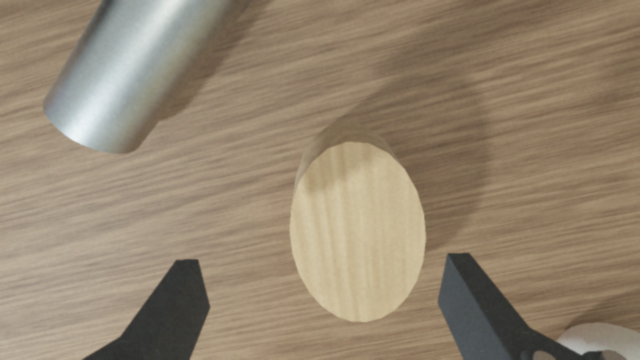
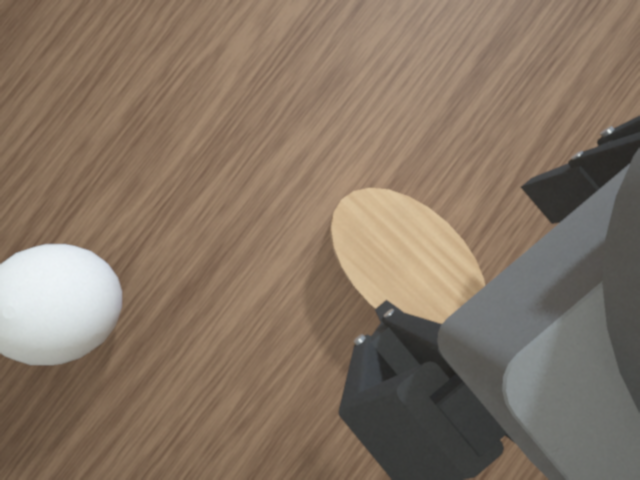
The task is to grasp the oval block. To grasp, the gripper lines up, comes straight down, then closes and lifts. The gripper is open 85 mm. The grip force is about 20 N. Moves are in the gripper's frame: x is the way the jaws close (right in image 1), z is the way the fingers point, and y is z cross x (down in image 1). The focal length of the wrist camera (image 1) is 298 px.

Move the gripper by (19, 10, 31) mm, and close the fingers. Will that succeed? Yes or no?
No

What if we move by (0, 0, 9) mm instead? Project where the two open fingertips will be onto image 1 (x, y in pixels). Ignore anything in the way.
(212, 266) and (431, 261)

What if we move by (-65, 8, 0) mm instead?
(34, 304) and (264, 298)

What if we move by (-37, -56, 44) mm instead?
(126, 105) and (333, 100)

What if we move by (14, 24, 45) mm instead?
(268, 253) and (428, 250)
